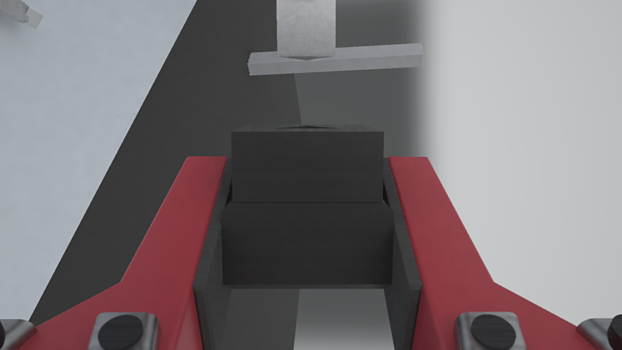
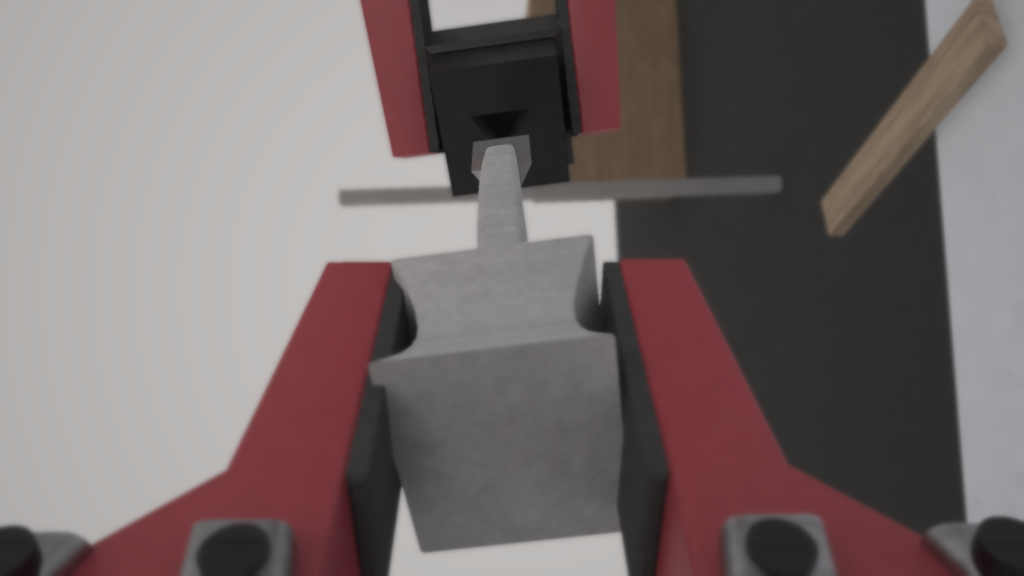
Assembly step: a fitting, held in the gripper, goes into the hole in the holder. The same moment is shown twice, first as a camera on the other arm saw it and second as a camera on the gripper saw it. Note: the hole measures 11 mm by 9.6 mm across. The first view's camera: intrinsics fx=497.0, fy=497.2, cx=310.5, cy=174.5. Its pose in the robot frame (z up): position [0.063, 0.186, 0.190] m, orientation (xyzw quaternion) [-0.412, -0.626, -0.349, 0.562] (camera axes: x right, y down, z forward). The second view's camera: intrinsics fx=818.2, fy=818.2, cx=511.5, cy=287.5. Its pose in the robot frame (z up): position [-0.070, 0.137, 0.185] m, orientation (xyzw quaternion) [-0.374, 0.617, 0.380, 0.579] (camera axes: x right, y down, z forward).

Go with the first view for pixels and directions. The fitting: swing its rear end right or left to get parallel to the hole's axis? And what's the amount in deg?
0°
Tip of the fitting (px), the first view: [306, 57]
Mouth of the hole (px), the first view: [307, 127]
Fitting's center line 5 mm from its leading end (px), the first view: [306, 27]
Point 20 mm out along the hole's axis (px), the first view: [307, 5]
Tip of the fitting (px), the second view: [503, 152]
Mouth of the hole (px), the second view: [502, 129]
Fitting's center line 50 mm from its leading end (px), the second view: [506, 315]
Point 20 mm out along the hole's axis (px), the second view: [502, 174]
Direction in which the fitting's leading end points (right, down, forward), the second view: [-0.02, -0.52, 0.85]
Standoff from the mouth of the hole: 11.6 mm
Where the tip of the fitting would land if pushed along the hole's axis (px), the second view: [503, 128]
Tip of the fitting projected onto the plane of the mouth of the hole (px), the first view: [306, 127]

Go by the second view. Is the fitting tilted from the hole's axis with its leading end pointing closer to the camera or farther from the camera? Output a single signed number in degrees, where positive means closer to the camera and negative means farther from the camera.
0
